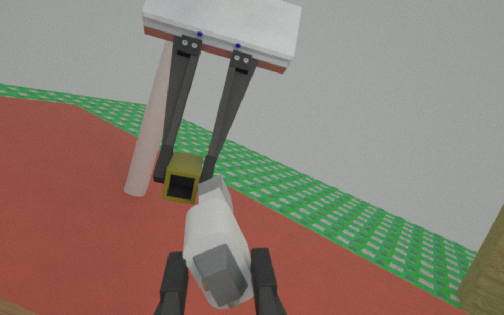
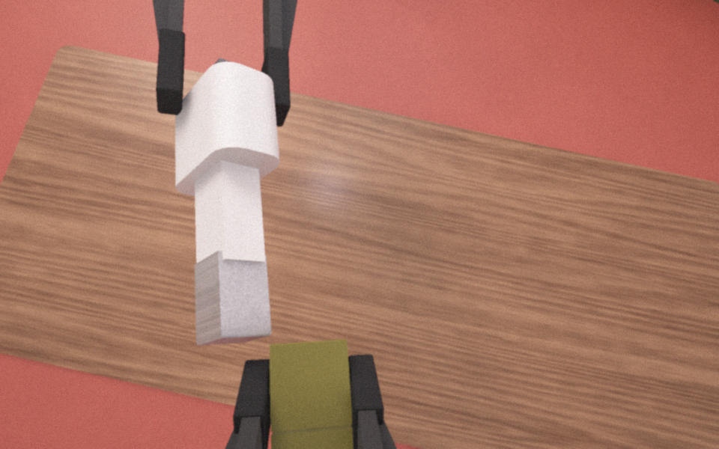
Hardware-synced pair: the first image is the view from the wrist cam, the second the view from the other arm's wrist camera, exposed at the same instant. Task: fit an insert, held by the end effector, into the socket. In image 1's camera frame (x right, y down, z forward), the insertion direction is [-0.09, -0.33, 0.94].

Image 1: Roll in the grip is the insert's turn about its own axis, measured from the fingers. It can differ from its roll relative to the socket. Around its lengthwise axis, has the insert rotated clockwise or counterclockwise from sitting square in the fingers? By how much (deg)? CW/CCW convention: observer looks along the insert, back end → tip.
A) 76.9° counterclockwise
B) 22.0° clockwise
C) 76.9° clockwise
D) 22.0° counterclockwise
D

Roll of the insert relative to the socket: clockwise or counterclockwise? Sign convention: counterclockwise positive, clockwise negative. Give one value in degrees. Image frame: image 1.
35.3

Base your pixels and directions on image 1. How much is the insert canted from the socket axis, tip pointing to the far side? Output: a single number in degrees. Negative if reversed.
-0.6

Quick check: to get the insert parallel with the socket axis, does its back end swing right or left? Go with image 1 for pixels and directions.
Left

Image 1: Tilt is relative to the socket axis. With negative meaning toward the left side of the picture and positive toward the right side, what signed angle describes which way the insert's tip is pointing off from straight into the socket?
-3.0°
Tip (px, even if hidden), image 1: (214, 188)
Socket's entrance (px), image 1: (180, 187)
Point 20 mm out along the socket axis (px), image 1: (177, 199)
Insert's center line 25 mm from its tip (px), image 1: (215, 205)
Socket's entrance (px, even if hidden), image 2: (307, 344)
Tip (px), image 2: (233, 340)
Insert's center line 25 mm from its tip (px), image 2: (230, 265)
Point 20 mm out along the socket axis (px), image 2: (305, 286)
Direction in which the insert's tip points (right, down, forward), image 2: [0.13, 0.94, -0.31]
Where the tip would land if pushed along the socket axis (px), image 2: (233, 348)
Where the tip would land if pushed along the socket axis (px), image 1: (214, 187)
